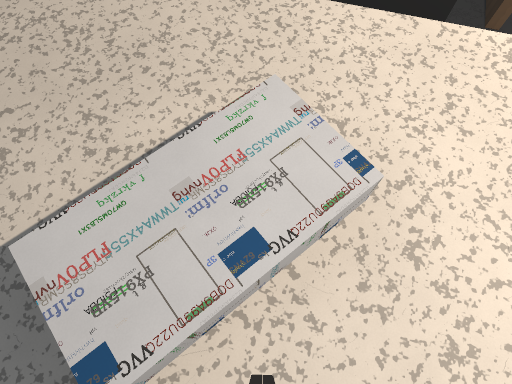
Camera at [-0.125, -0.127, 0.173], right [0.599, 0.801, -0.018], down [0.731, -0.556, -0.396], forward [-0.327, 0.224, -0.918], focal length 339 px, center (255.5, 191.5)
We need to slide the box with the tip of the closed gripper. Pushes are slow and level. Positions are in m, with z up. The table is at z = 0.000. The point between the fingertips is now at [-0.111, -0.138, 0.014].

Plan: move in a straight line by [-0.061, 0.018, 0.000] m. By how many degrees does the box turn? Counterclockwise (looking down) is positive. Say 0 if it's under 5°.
0

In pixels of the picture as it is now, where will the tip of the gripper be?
[215, 243]
